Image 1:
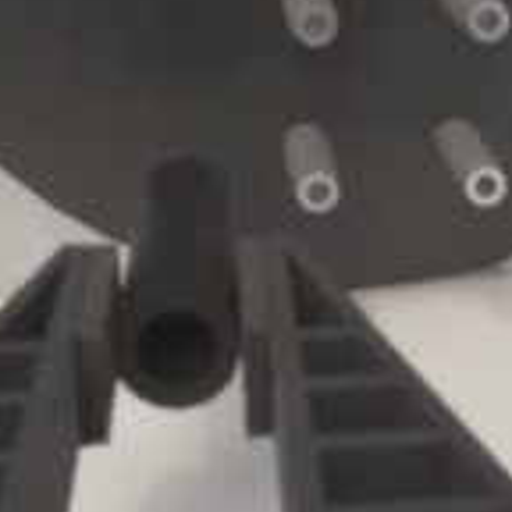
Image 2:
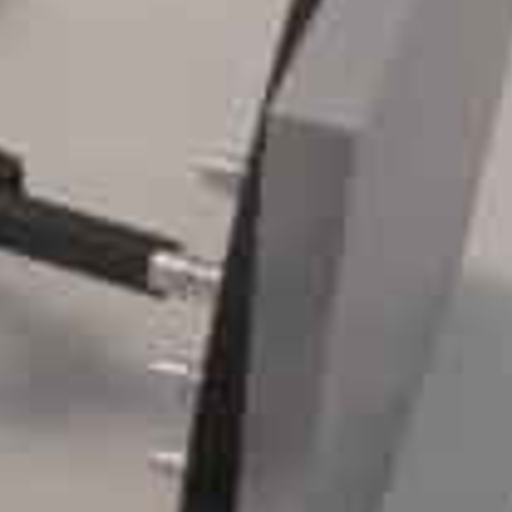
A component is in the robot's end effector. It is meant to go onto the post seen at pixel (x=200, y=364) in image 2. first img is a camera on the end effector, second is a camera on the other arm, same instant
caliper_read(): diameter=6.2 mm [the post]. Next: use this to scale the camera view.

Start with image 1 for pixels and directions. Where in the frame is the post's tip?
(318, 192)
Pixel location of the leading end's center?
(186, 201)
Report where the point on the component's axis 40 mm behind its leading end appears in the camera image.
(178, 321)
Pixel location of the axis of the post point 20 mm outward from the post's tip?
(332, 248)
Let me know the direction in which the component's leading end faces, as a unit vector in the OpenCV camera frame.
[-0.09, -0.18, 0.98]
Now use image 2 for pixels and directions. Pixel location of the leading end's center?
(174, 271)
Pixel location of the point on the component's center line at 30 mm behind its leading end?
(12, 222)
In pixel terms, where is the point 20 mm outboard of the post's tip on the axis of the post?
(87, 333)
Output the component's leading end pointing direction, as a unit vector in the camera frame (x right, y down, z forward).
[0.94, 0.31, -0.12]
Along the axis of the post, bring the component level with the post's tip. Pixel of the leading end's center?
(231, 287)
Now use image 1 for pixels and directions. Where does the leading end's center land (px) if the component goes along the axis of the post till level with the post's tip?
(187, 174)
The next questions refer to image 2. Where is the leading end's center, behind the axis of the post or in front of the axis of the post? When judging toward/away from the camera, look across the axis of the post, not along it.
behind
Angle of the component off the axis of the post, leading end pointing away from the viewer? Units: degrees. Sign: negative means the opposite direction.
2.4
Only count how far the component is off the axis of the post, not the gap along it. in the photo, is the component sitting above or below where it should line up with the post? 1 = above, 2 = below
1
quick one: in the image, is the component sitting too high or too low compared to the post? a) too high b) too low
a
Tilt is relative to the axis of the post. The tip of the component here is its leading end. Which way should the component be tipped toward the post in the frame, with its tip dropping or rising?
rising
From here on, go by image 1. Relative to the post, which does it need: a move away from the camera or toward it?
away
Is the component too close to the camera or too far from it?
Too close
